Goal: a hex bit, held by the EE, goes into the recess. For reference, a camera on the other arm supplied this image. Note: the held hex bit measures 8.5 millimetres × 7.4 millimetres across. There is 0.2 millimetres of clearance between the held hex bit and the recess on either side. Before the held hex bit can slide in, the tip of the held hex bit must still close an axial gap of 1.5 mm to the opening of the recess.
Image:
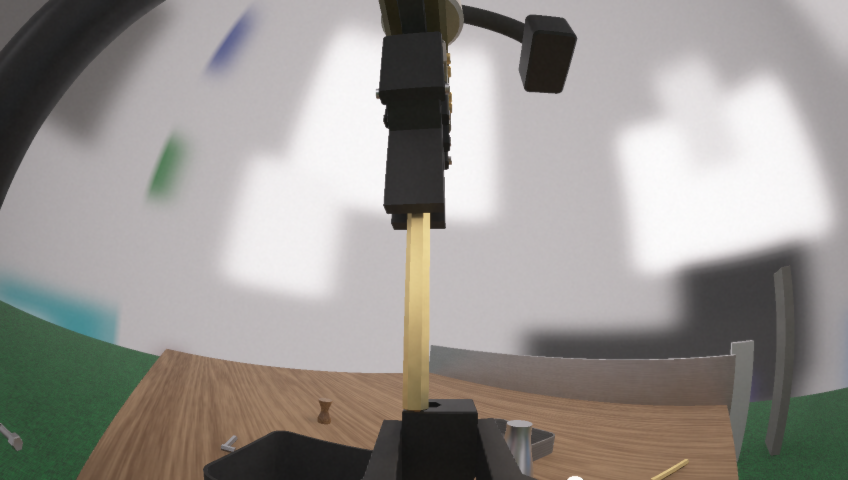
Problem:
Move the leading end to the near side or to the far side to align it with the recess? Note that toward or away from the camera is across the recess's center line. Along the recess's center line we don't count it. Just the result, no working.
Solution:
far side

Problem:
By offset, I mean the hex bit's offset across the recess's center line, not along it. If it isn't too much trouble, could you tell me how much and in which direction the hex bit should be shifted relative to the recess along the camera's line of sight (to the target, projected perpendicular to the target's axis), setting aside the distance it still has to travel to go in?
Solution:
12 mm away from the camera

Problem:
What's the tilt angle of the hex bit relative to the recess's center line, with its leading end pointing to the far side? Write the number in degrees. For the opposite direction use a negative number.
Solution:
-7

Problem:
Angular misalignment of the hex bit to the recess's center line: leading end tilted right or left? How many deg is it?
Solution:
0 degrees
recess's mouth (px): x=429, y=404
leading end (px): x=415, y=409
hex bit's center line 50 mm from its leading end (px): x=417, y=264
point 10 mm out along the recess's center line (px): x=430, y=378
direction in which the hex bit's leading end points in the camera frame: [-0.01, 0.93, -0.37]
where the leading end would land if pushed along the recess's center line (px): x=415, y=413
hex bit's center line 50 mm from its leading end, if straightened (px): x=417, y=259
